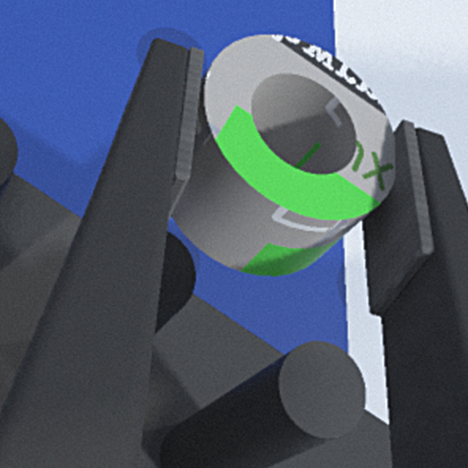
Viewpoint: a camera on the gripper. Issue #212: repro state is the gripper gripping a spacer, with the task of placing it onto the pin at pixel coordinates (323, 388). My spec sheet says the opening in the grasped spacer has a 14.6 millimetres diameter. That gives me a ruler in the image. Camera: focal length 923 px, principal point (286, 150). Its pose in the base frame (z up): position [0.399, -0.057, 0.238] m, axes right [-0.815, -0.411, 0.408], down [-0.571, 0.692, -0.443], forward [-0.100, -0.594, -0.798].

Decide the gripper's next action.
Tilt the spacer's tail end 4° left and 6° down in the image, pivoting on its leading end. Shift the spacer 16.7 mm right and 22.3 mm down in the image. Then guide it straight on.
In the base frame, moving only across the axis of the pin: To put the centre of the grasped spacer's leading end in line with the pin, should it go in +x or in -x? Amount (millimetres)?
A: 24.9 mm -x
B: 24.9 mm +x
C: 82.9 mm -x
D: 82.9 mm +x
A
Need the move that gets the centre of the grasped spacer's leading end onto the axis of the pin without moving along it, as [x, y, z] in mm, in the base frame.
[-24.9, 12.4, 0.0]
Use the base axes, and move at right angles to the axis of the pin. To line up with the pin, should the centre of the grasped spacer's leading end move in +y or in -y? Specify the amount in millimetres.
12.4 mm +y
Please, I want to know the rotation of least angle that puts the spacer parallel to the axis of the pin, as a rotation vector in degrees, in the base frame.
[-7, 1, 0]
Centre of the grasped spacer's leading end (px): (249, 186)
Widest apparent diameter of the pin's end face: 100 px
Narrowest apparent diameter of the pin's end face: 84 px
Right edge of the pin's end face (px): (366, 393)
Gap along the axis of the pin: 12.5 mm
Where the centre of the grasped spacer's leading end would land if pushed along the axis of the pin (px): (216, 221)
